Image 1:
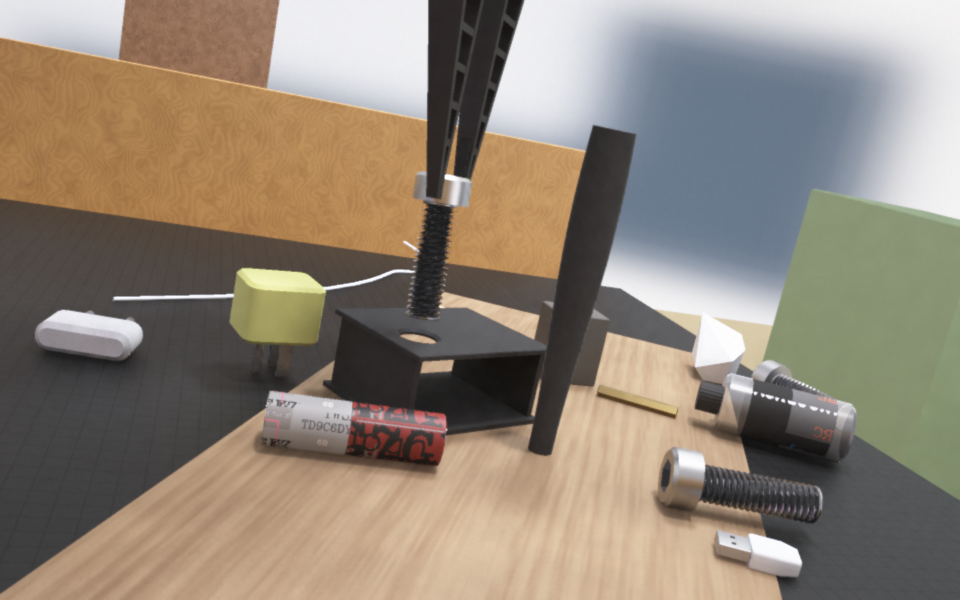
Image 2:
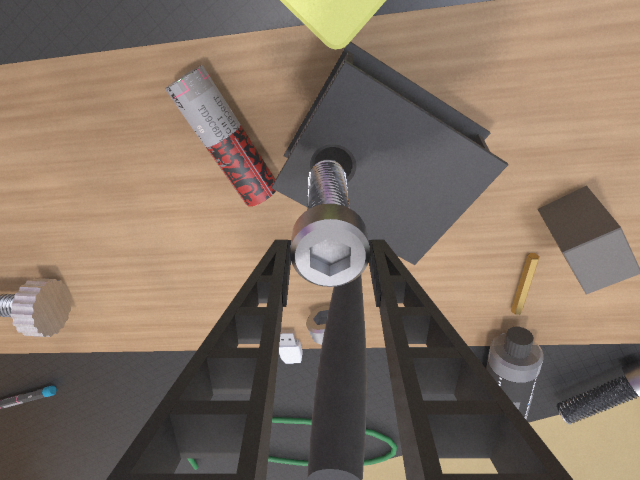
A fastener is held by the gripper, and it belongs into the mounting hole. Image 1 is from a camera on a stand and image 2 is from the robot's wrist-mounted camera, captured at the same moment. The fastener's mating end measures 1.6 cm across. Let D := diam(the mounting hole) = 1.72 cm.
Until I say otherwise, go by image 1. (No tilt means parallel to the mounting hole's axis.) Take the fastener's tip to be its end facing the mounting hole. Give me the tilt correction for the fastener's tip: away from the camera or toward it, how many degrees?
Away from the camera, 7°

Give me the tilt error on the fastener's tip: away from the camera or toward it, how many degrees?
Toward the camera, 7°

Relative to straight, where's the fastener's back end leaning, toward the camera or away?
It's leaning away from the camera.

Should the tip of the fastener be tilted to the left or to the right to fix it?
The tip should be tilted to the left.

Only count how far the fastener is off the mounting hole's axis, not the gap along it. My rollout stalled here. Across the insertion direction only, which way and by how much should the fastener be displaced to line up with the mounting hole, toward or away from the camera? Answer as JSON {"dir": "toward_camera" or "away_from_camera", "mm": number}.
{"dir": "away_from_camera", "mm": 1.9}

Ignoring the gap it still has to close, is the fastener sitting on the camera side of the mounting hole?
Yes

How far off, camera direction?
1.9 mm too close to the camera.
